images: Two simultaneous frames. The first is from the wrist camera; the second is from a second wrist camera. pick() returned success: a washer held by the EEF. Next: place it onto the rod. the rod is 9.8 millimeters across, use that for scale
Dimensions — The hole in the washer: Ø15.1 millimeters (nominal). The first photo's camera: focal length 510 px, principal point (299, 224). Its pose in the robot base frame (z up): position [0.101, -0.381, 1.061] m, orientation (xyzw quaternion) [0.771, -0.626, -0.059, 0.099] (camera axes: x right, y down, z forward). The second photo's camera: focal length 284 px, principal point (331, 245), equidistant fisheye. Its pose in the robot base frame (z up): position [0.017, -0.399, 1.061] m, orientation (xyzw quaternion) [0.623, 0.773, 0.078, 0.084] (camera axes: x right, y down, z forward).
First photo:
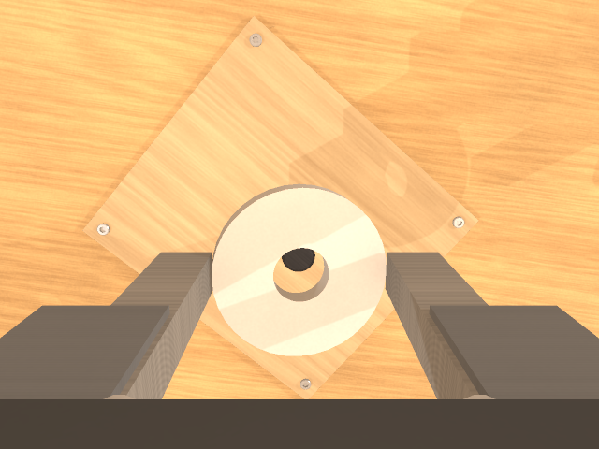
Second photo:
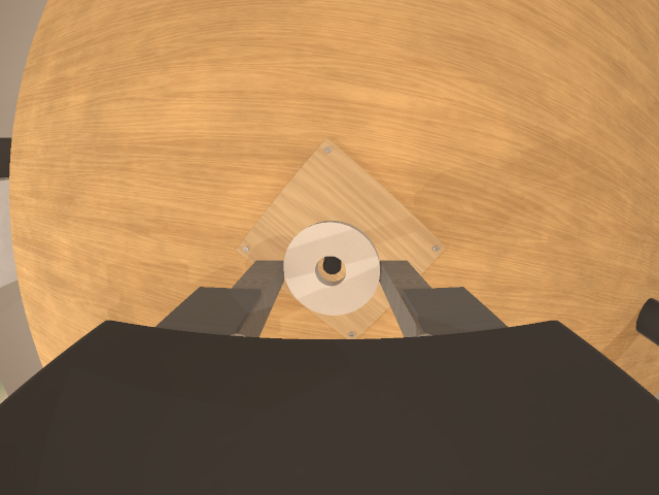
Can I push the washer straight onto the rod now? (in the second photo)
Not yet. Tilt the washer's tail end 7 degrees right, pivoting on its leading end. Then push it straight on.
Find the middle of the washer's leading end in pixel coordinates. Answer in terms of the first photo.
(297, 267)
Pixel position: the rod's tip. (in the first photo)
(298, 256)
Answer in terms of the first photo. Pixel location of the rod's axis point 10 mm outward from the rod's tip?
(299, 267)
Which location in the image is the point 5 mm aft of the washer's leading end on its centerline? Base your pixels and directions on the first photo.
(300, 273)
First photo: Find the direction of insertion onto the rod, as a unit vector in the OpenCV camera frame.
[-0.03, -0.23, 0.97]
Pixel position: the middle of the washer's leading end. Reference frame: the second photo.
(332, 267)
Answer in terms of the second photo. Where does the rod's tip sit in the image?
(332, 266)
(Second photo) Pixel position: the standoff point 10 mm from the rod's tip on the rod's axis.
(331, 272)
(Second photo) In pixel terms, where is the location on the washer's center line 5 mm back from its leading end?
(331, 270)
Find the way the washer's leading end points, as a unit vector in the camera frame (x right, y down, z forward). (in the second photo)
[0.15, -0.22, 0.96]
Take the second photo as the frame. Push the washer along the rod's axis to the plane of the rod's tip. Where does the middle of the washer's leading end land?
(333, 263)
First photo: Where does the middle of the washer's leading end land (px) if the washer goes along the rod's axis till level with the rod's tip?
(296, 261)
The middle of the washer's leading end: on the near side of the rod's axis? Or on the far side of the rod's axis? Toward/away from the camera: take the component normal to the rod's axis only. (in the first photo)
Far side
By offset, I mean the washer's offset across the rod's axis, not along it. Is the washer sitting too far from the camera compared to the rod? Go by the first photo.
Yes
